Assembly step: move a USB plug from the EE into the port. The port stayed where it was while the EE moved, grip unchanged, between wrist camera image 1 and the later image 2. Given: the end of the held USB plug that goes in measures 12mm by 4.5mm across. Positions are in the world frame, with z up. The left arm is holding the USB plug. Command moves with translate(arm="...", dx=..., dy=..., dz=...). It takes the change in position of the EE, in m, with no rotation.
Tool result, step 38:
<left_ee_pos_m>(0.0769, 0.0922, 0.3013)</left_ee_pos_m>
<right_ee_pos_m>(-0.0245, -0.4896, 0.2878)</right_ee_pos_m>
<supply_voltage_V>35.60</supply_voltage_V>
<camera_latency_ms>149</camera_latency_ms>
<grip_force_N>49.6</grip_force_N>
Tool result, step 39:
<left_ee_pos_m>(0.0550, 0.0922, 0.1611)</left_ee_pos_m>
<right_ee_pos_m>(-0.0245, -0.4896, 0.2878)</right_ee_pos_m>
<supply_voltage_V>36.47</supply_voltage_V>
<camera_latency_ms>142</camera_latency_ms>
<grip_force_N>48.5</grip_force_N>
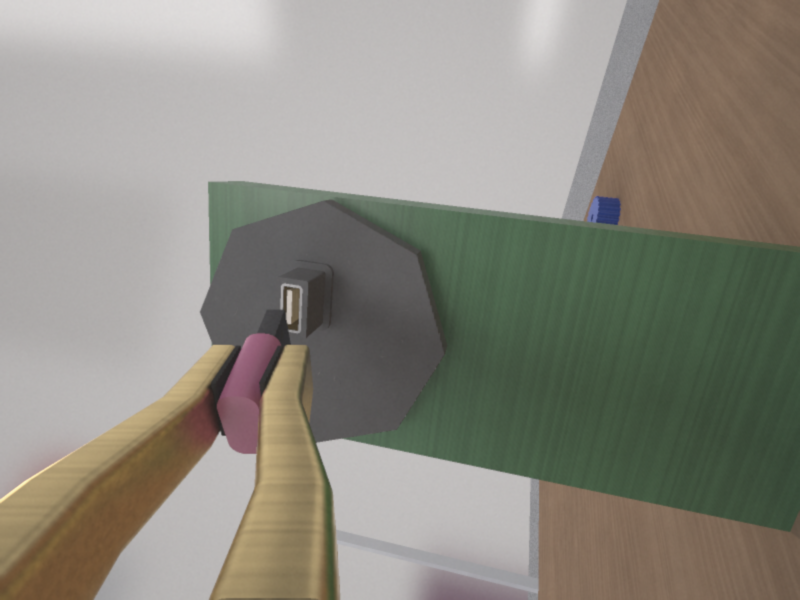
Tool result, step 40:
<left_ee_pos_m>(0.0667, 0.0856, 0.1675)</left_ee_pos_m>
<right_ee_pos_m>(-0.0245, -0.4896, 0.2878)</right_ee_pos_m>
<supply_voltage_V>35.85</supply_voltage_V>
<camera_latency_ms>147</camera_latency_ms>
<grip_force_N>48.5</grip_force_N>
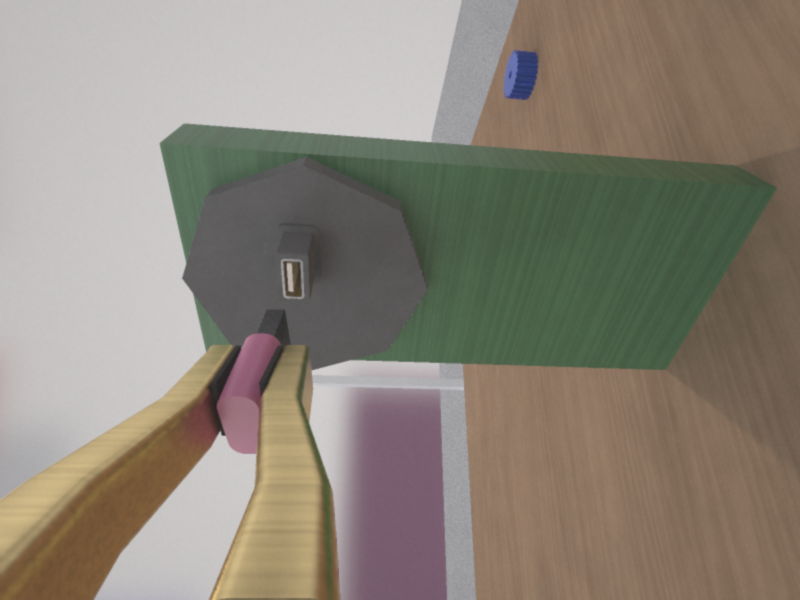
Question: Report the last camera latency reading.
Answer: 147 ms
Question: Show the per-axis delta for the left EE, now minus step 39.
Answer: (0.0117, -0.0066, 0.0064)
